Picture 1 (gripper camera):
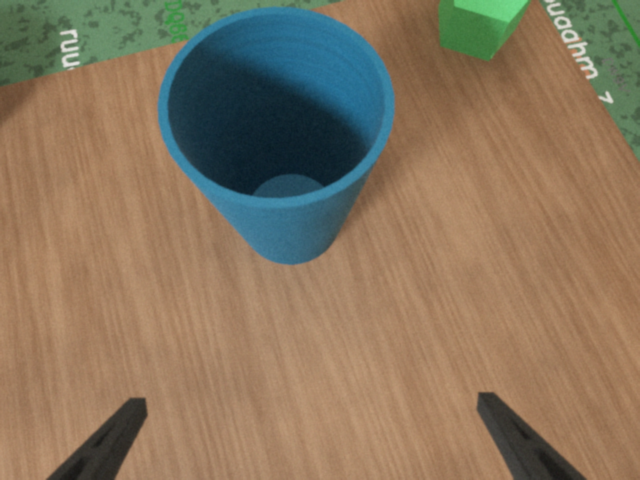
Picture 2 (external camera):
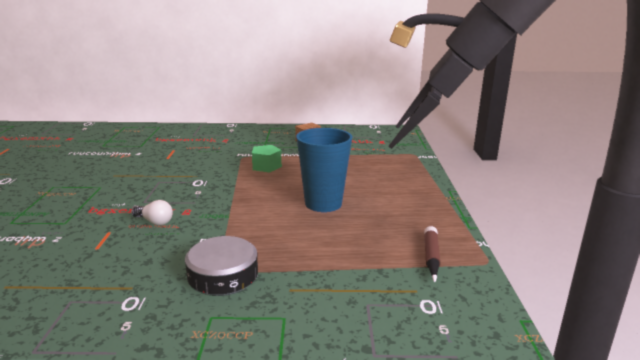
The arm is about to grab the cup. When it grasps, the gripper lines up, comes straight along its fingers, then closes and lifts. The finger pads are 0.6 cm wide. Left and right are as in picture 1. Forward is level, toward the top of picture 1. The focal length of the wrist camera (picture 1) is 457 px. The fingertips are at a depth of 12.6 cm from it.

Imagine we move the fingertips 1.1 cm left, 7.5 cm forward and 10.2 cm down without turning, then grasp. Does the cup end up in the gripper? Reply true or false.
false
